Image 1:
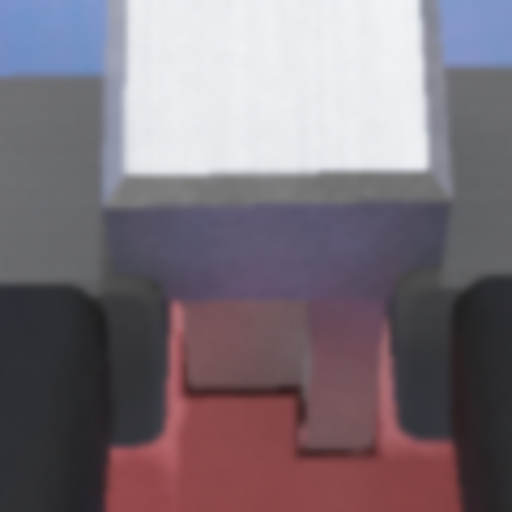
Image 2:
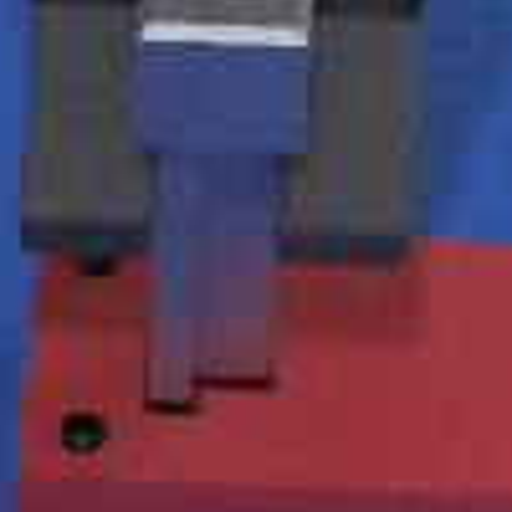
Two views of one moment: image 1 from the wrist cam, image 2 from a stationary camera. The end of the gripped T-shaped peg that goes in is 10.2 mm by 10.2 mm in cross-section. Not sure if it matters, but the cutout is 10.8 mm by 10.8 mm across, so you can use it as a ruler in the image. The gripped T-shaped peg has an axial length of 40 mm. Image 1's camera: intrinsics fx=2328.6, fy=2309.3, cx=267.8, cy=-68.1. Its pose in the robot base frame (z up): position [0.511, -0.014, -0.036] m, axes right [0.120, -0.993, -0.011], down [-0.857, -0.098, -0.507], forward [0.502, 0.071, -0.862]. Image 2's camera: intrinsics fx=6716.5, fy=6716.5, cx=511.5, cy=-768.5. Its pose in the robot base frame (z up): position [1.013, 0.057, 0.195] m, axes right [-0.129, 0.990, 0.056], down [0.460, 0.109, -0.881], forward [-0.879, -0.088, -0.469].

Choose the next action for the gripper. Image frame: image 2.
It's lined up and straight, so push it straight in.
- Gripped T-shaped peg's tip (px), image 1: (279, 365)
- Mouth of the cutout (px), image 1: (278, 362)
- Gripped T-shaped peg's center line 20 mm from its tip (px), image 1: (277, 226)
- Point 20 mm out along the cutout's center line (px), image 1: (274, 223)
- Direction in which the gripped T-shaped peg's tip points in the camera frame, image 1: [0.01, 0.51, 0.86]
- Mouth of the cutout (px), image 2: (210, 373)
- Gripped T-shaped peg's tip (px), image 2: (209, 370)
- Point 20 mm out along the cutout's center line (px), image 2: (219, 183)
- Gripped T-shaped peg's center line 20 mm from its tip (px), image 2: (217, 180)
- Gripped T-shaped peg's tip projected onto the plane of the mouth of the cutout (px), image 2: (209, 372)
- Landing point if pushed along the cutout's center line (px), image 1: (279, 366)
